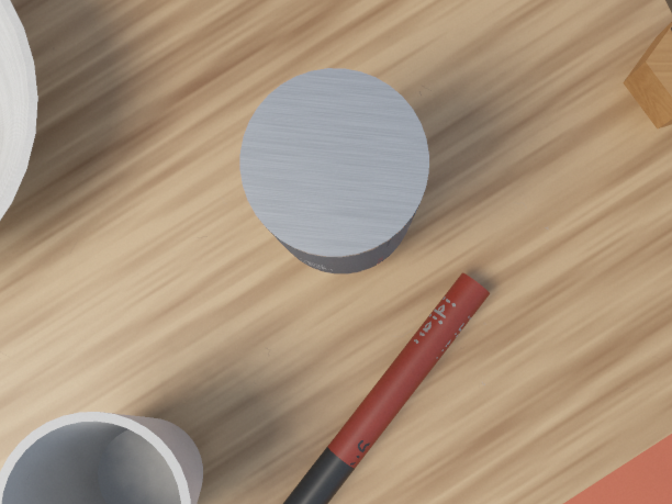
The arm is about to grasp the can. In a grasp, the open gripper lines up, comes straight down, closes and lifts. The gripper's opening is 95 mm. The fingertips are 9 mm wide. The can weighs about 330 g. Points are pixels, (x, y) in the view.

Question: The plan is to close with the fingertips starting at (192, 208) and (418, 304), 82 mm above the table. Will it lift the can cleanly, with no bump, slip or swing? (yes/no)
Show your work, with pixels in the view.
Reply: Way in: clear.
The fingers overlap it by 40 mm from their tips.
They meet a corner or a slope.
That's too steep for friction to hold.
Answer: no
